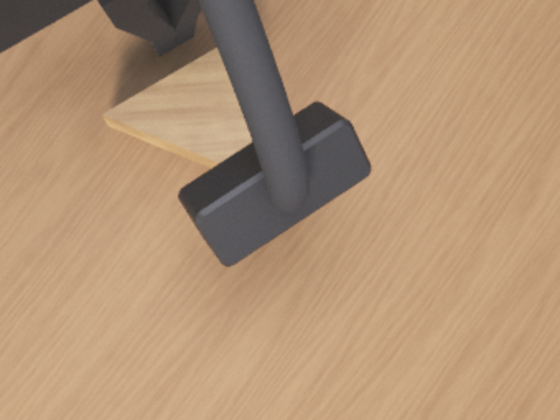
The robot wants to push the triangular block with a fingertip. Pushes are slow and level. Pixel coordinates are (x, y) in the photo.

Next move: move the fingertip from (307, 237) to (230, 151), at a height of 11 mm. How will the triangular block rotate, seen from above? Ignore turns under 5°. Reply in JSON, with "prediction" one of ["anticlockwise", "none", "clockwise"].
{"prediction": "none"}
